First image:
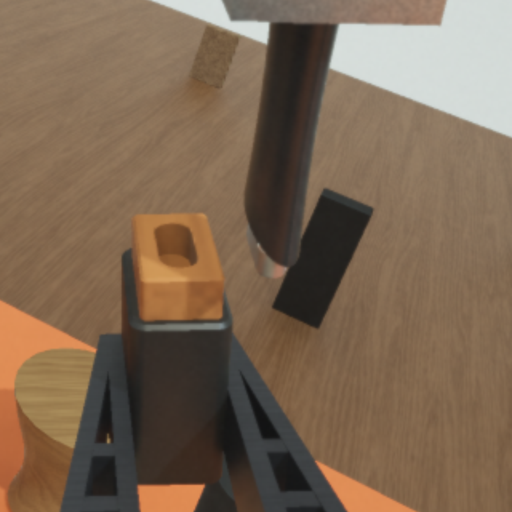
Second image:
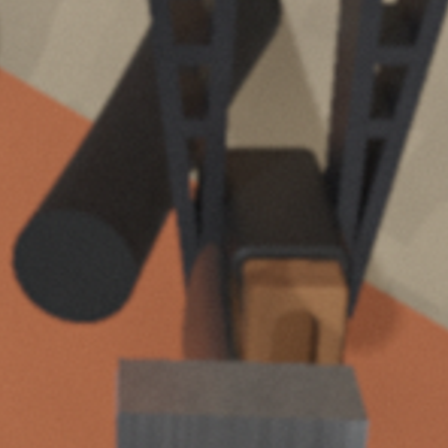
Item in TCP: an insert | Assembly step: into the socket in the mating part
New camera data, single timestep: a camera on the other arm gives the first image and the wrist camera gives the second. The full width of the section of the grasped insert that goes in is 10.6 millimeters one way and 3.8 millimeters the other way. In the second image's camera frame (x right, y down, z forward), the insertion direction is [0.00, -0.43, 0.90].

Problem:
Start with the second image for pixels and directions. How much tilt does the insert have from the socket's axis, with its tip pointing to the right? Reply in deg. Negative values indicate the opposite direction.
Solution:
1
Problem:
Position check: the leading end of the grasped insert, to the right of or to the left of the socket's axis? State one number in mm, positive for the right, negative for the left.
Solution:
-8.4
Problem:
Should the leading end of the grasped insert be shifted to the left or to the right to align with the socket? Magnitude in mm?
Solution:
Right, 8.4 mm
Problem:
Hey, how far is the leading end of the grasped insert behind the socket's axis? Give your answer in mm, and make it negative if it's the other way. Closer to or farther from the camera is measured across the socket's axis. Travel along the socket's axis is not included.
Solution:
-10.6
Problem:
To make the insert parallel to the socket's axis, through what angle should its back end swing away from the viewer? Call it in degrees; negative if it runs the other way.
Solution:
5
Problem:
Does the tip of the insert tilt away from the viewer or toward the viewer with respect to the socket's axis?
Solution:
Away
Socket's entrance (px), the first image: (175, 243)
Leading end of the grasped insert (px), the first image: (265, 254)
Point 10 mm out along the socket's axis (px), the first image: (178, 179)
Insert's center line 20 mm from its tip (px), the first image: (286, 115)
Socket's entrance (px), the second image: (294, 357)
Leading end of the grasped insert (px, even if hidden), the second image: (207, 306)
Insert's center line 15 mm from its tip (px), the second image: (214, 371)
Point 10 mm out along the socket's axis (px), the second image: (306, 406)
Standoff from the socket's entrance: 3.3 mm
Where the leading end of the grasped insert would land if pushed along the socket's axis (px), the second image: (205, 291)
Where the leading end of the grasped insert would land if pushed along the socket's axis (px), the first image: (263, 275)
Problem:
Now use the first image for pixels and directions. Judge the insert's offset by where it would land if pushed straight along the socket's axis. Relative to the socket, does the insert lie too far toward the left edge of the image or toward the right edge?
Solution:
It lies too far toward the right edge.
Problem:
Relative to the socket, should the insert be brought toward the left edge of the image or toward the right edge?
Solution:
It should be brought toward the left edge.
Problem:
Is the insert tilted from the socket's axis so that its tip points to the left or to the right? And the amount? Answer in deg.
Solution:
Left, 3°
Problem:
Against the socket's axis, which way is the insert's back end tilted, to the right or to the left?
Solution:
Right
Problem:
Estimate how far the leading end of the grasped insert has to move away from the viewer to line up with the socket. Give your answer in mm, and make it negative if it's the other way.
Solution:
6.4
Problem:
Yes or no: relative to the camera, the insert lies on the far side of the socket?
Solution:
No
